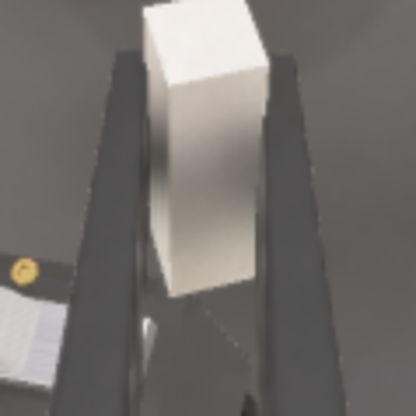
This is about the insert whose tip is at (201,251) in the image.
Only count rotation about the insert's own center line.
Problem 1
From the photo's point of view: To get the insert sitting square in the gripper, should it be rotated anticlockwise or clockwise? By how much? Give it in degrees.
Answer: 16° clockwise
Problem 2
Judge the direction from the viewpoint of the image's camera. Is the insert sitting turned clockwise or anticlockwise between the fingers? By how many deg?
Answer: 16° anticlockwise
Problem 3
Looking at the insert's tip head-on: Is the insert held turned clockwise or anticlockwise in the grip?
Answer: clockwise
